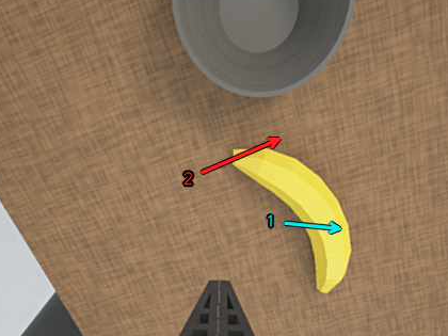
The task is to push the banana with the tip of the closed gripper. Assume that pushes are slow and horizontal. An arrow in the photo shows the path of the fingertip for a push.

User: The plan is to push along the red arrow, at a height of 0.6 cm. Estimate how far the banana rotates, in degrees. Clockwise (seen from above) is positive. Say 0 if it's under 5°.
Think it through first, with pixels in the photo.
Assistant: The push goes from (202, 172) to (278, 139).
In the photo, it goes mostly right.
The center of mass is at (310, 215).
The push's line passes above the center of mass.
Pushing right, above the center of mass, turns it clockwise.
Answer: 22
